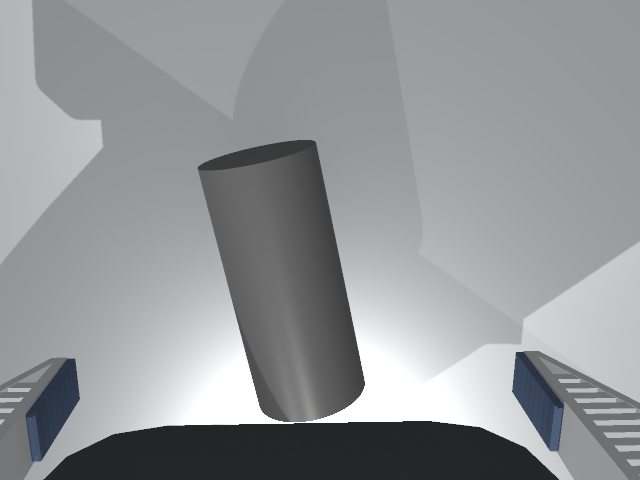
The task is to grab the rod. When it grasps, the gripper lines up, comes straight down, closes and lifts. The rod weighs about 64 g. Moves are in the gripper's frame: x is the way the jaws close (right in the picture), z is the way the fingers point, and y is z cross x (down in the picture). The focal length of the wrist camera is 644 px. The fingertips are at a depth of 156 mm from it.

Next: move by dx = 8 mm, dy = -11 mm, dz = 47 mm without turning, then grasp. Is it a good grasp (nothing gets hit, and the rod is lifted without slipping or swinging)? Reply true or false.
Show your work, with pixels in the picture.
Open fingertips: (152, 271) and (493, 268)
Their height above the table: 13 mm
Way in: clear.
The fingers overlap it by 21 mm from their tips.
Width at the pads: 35 mm
Once gripped, the pads press on it about 5° from head-on.
Weight: about 64 g
Center of mass: (285, 279), 2 mm horizontally from the middle of where it's gripped
The pads can hold that.
Answer: true
